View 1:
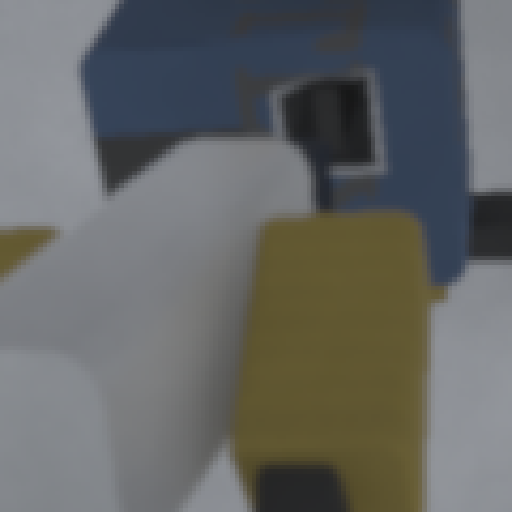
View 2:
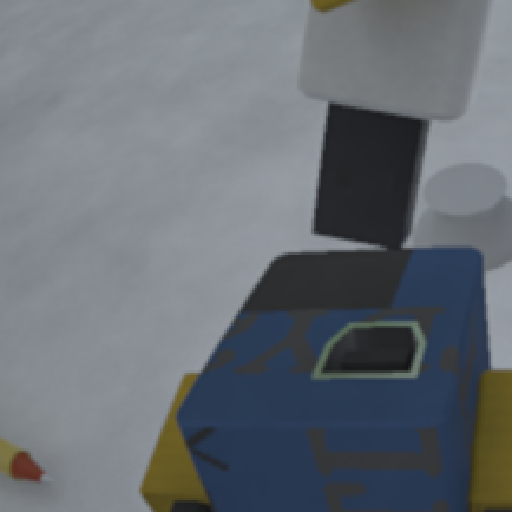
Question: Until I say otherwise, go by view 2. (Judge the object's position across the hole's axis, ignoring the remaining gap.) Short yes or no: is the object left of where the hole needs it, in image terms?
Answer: No

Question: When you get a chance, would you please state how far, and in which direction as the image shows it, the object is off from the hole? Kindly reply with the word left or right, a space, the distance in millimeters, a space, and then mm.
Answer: right 1 mm

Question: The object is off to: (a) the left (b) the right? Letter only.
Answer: b

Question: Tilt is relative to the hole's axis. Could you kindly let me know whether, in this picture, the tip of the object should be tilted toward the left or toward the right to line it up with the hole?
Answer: The tip should be tilted toward the right.

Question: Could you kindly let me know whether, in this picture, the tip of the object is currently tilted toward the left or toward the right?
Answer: The tip is tilted toward the left.

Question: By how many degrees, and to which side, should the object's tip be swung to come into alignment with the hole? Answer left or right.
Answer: 15 degrees, right

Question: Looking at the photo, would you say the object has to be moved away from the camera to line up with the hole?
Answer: No

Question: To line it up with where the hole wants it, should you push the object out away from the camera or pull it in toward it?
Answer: Pull in

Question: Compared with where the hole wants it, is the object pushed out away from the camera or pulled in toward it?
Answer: Pushed out
